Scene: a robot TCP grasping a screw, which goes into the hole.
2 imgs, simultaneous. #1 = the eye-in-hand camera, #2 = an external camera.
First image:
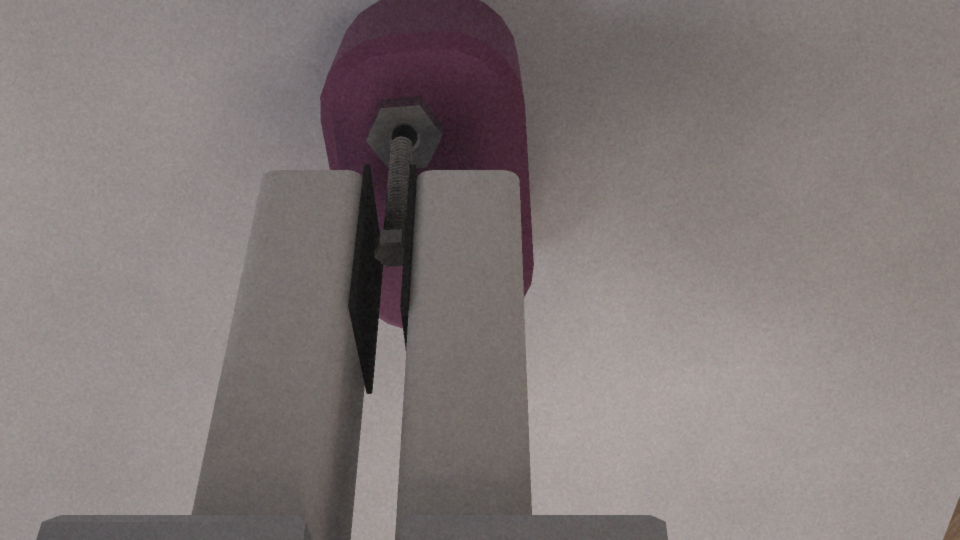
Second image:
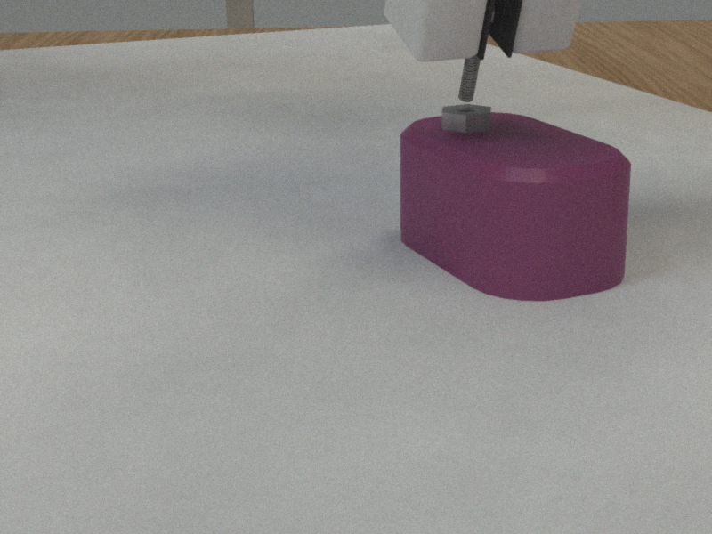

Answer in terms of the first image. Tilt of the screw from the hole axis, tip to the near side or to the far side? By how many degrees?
21° to the near side

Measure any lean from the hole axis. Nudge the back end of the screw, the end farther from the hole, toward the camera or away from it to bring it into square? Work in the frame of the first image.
Toward the camera

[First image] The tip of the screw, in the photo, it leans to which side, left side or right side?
left

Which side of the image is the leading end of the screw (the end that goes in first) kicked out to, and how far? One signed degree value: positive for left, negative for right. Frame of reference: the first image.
4°

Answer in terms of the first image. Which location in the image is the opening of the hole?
[404, 138]

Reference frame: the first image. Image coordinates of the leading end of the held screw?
[401, 143]

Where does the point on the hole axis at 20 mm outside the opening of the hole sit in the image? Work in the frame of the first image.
[393, 204]

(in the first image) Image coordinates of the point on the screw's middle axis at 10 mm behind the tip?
[397, 198]

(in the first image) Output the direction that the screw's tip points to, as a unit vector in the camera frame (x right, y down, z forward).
[0.00, -0.80, 0.61]

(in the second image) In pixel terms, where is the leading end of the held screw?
[465, 98]

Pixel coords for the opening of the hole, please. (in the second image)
[466, 109]

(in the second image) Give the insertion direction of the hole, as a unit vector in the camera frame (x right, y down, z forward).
[0.02, 0.94, 0.33]

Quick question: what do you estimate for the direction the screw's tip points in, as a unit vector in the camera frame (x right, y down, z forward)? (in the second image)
[-0.10, 0.77, 0.63]

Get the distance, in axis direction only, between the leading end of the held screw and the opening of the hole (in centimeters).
0.21

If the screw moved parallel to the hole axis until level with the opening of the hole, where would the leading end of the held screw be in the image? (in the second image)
[465, 109]

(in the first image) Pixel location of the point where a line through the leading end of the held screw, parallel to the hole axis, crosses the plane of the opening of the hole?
[402, 137]
